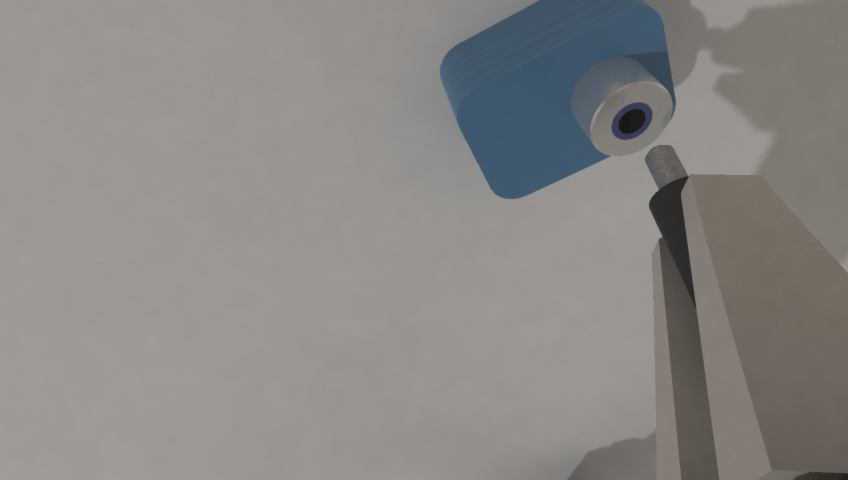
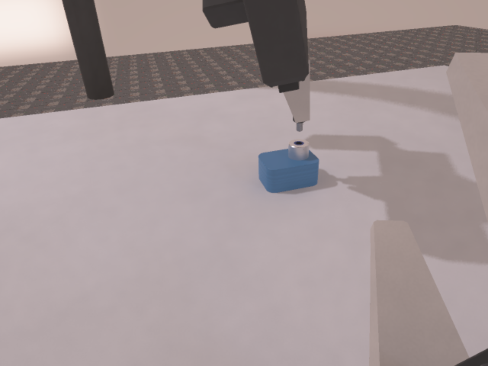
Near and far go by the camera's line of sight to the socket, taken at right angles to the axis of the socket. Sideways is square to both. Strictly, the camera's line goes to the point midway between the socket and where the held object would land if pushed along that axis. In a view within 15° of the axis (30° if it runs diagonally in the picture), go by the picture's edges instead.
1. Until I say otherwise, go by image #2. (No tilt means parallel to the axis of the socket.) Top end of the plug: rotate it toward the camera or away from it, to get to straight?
Away

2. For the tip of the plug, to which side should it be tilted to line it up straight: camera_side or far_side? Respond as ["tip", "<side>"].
["tip", "camera_side"]

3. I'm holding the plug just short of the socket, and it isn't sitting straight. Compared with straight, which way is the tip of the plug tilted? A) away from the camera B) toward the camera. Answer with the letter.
A
